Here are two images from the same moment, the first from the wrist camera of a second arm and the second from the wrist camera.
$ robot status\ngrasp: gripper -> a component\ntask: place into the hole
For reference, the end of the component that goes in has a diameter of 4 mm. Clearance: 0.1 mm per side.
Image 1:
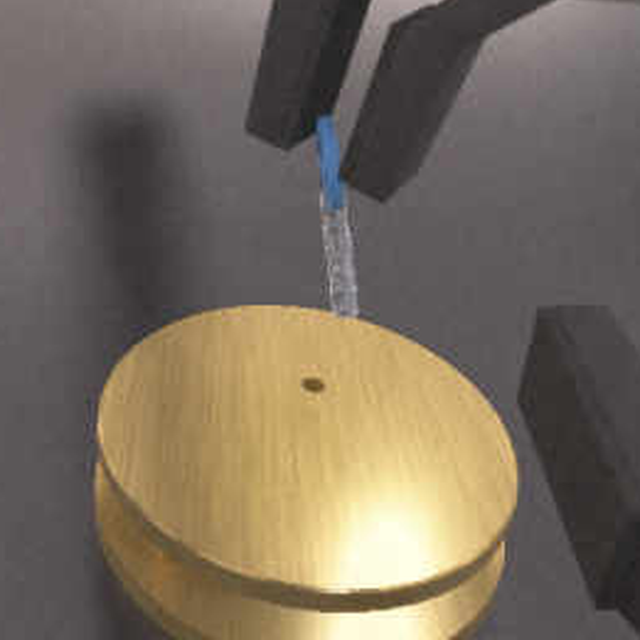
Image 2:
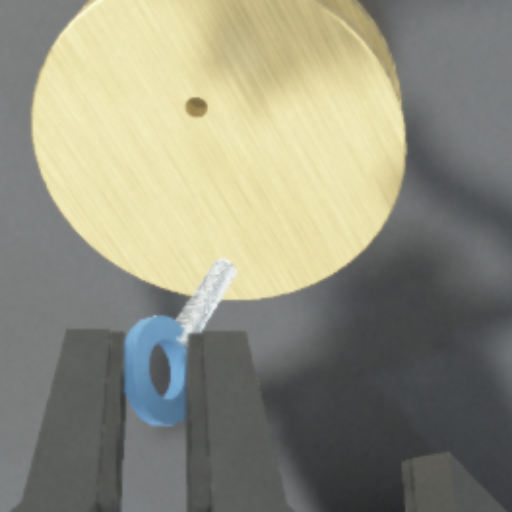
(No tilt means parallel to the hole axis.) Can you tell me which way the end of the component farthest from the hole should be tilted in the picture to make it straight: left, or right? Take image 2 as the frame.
Right

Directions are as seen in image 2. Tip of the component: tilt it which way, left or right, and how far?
13° to the left

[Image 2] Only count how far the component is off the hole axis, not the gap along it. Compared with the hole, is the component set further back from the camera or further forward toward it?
Further back

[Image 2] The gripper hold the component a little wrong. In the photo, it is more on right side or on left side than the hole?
Right side

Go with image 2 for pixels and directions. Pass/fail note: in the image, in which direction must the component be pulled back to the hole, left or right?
Left

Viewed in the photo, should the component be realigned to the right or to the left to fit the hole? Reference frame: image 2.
Left
